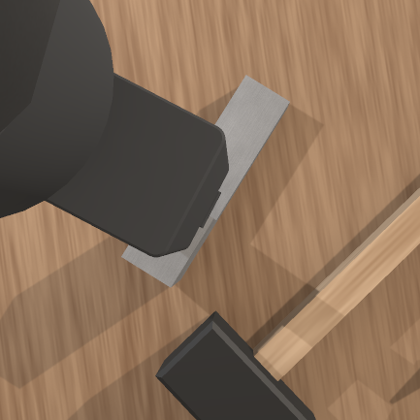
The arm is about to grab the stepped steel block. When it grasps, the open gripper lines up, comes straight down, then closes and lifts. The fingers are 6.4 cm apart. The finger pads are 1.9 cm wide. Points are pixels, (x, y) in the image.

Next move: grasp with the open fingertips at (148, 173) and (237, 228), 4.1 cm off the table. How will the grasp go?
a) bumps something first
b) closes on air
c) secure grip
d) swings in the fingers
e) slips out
c
